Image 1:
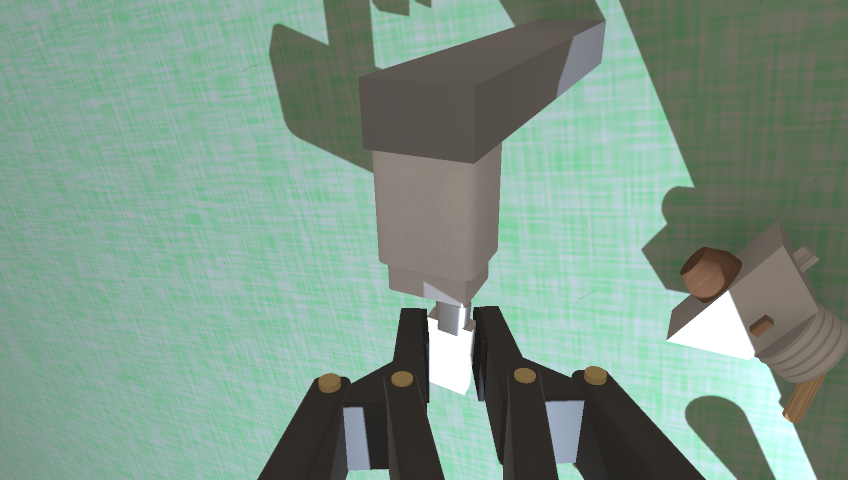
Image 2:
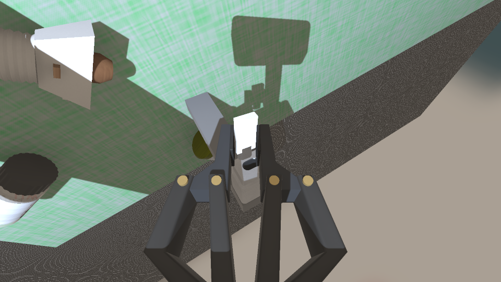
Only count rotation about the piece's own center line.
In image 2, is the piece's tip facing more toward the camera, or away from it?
Away
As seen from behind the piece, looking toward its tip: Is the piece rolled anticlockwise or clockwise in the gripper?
Anticlockwise
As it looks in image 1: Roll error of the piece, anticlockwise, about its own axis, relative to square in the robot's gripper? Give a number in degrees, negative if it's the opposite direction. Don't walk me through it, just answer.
-27.5
